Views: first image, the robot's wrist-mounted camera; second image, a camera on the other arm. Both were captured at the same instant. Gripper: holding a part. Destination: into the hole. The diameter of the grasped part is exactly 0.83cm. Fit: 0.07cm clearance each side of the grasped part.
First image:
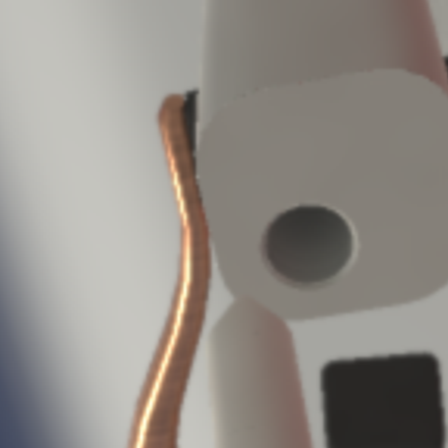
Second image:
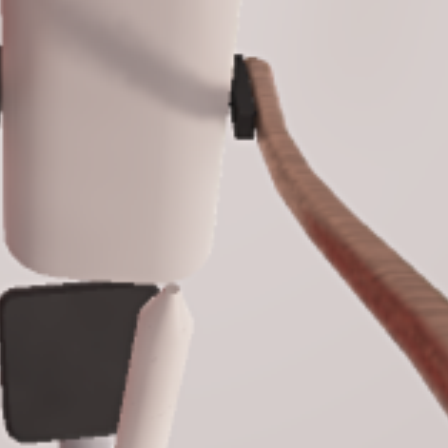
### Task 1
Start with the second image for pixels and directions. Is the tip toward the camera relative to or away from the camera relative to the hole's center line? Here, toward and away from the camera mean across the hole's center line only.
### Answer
Away
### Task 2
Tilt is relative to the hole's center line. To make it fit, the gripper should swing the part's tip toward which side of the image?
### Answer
Left
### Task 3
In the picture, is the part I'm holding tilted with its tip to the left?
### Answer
No
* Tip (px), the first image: [243, 303]
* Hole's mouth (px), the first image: [309, 247]
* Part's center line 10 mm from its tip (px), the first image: [251, 363]
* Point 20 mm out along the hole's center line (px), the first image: [316, 351]
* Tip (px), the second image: [172, 288]
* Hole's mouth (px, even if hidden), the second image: [135, 228]
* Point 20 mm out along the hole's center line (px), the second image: [128, 324]
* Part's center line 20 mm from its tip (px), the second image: [155, 374]
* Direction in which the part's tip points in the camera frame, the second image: [0.09, -0.83, -0.55]
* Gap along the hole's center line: 19.2 mm
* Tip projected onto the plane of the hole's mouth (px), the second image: [181, 196]
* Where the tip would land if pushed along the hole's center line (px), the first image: [243, 205]
